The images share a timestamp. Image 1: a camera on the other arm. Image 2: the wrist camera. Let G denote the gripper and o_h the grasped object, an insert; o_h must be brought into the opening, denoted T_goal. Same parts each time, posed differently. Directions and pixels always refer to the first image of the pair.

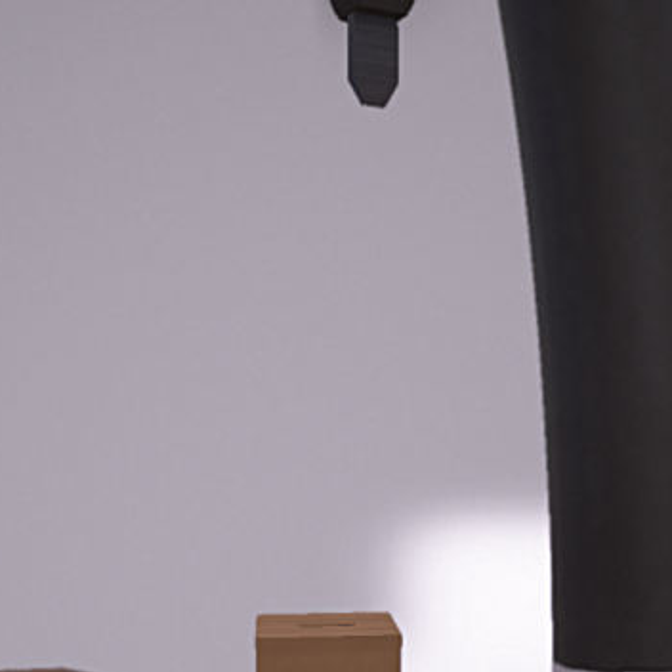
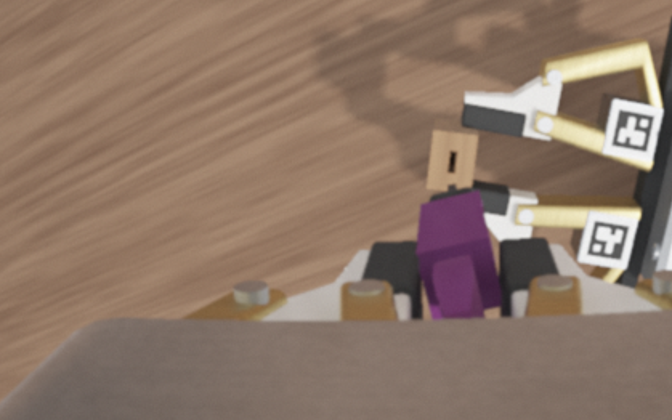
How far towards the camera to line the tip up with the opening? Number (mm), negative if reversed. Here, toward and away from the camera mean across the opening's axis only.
0.8
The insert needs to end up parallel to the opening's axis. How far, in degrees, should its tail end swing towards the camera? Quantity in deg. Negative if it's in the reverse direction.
0
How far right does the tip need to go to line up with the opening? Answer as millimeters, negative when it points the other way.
-7.0

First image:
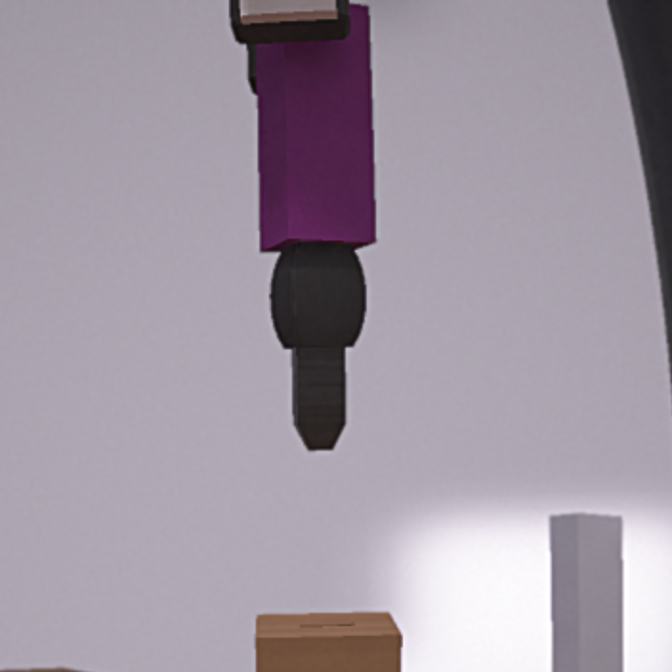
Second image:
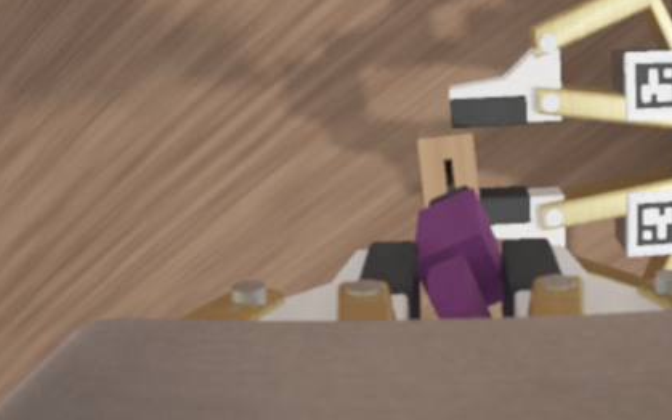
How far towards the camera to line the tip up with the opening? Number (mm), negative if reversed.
-1.8
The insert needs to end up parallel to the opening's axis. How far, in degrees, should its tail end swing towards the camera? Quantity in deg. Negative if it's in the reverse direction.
-1
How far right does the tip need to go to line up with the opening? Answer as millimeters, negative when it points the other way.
0.5

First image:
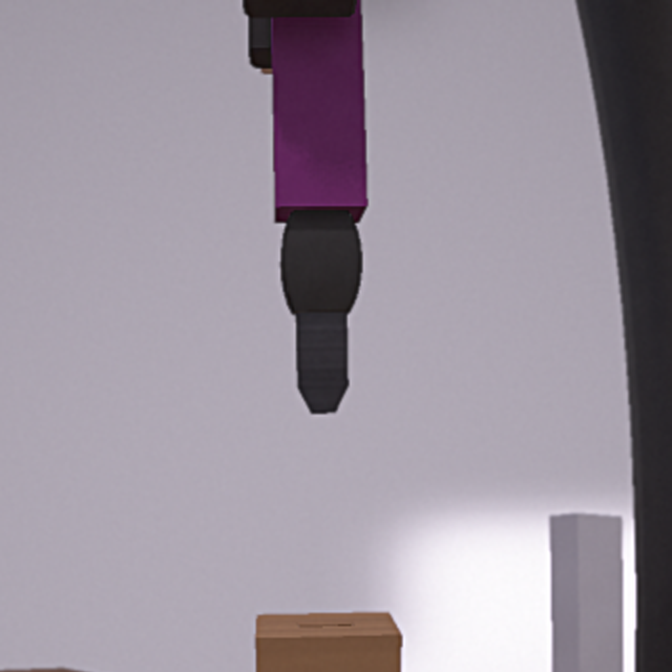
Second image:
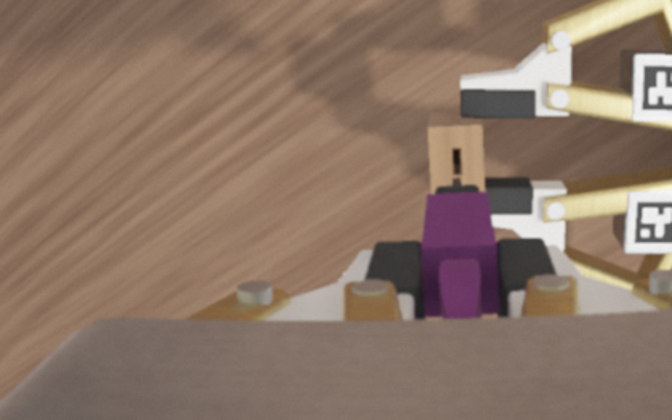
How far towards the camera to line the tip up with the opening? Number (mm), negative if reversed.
0.0
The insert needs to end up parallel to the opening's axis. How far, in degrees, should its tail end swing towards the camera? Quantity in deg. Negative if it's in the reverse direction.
0
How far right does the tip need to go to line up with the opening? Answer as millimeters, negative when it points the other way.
0.0

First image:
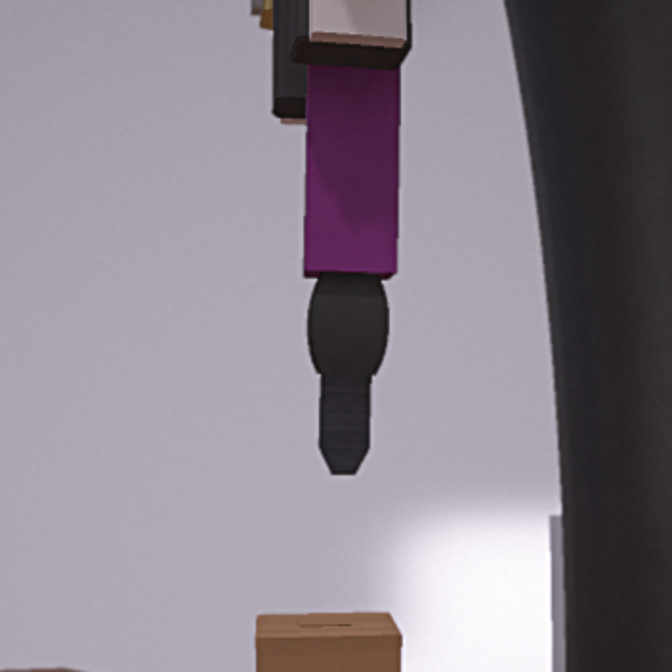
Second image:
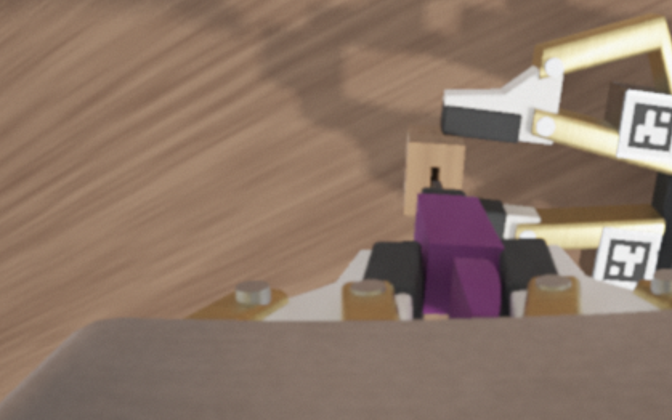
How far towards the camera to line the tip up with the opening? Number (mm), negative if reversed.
1.0
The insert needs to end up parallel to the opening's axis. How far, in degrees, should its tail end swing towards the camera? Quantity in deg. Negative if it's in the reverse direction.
-2
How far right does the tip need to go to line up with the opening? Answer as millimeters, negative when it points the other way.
-2.4

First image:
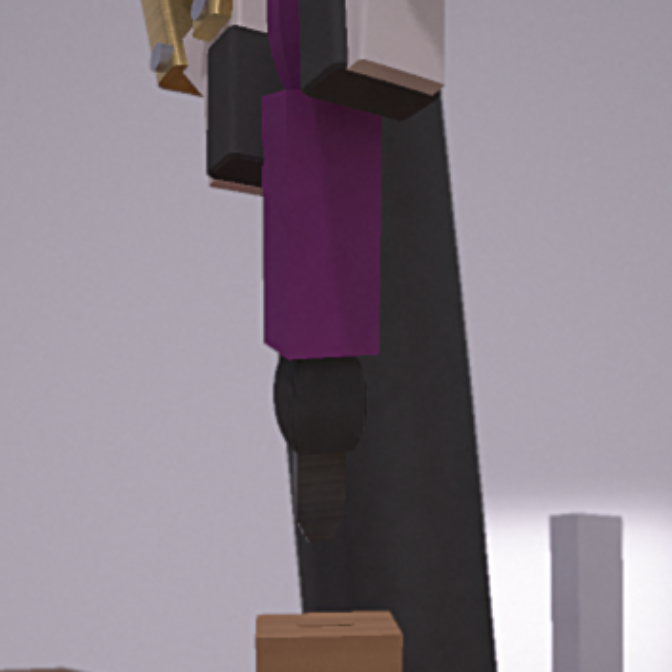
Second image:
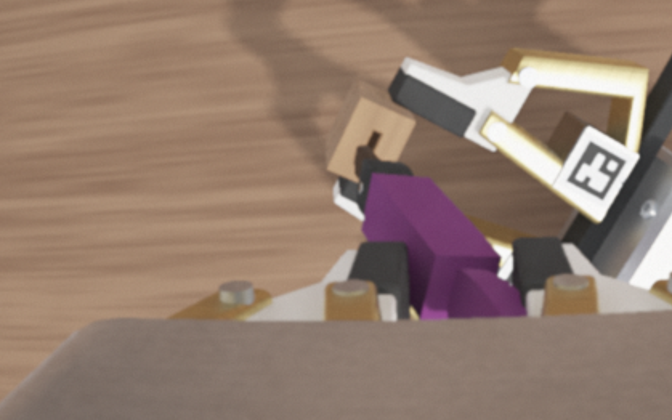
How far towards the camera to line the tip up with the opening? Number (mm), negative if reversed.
3.9
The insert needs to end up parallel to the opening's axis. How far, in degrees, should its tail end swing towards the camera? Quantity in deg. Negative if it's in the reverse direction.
-14
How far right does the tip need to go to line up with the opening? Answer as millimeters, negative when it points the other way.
0.8

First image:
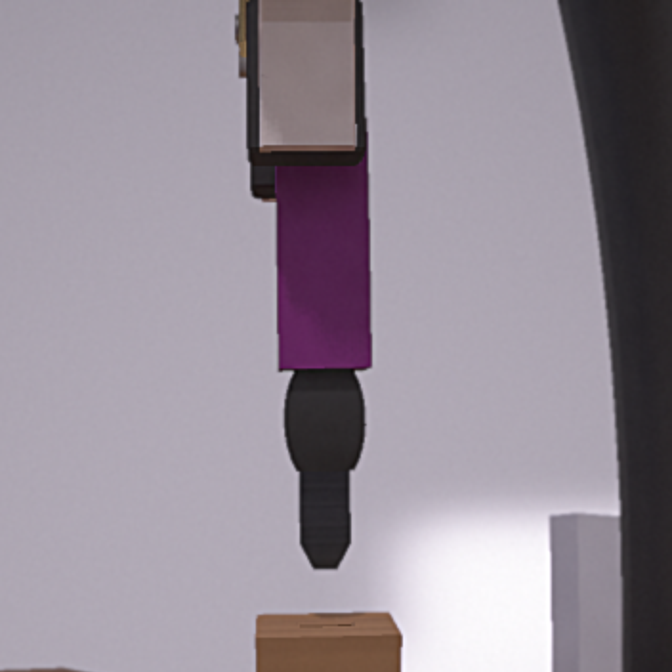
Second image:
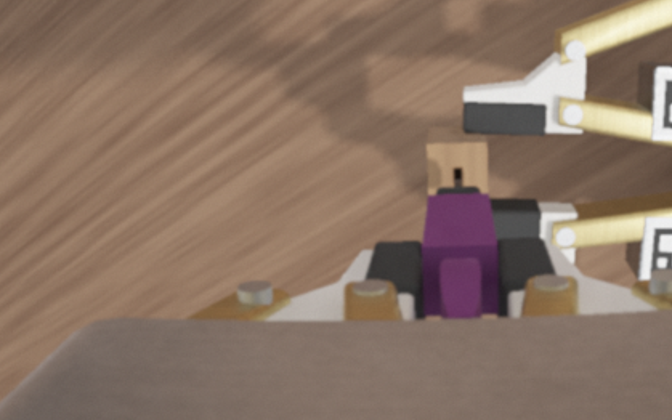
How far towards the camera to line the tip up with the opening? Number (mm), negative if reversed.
0.0
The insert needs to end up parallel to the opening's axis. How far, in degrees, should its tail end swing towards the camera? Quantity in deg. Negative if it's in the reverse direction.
0
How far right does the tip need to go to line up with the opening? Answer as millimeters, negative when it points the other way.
0.0
